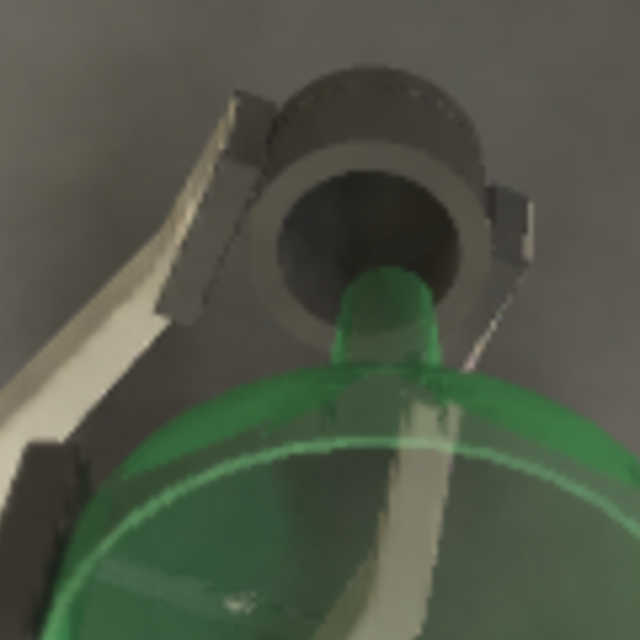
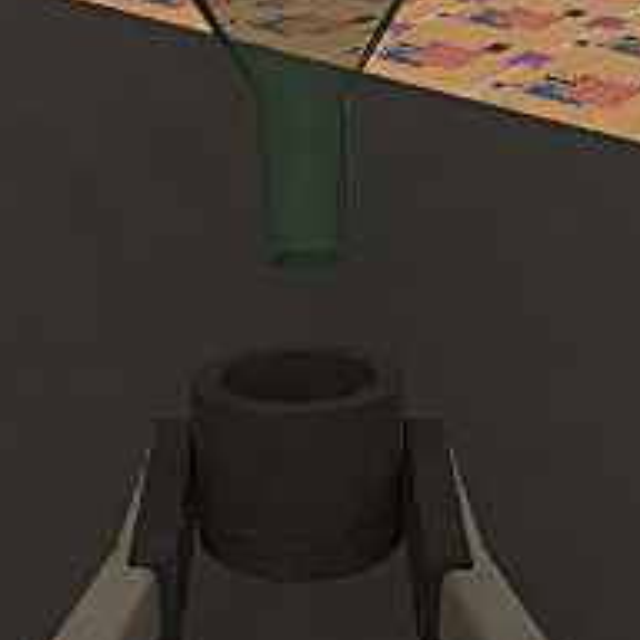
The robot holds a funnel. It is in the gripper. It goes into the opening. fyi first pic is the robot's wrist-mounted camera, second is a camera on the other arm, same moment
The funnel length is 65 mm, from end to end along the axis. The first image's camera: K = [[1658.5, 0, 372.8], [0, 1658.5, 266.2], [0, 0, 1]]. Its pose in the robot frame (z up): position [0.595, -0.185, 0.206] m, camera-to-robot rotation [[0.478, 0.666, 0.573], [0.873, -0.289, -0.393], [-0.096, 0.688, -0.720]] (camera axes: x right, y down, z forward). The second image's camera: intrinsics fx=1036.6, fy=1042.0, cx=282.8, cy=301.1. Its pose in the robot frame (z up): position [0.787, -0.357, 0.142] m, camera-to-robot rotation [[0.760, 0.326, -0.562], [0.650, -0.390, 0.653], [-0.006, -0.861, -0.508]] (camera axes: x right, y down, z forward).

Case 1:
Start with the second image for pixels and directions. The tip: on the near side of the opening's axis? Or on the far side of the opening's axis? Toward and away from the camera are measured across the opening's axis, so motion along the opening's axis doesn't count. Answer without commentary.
far side
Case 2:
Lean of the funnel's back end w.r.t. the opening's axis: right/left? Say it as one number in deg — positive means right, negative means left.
0
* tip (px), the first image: (387, 306)
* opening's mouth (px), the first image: (368, 253)
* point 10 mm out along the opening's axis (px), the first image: (367, 293)
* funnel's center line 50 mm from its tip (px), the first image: (382, 595)
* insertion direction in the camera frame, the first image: [0.02, -0.48, 0.88]
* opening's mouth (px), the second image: (297, 375)
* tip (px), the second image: (305, 260)
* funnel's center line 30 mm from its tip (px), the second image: (300, 37)
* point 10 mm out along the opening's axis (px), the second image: (295, 306)
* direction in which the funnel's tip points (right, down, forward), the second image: [0.03, 0.97, 0.25]
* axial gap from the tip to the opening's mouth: 16 mm
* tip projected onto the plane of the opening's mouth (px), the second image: (308, 369)
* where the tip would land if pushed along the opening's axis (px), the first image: (388, 241)
